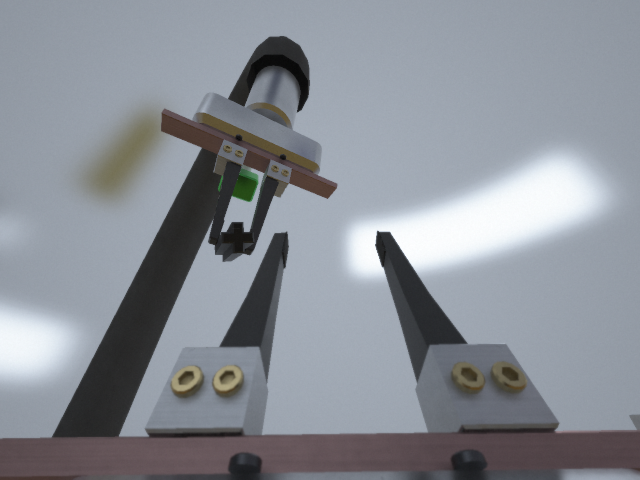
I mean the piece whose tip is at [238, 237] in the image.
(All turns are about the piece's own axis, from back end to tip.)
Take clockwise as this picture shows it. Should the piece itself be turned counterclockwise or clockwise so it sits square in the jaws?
Clockwise
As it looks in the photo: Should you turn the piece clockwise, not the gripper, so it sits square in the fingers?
Yes
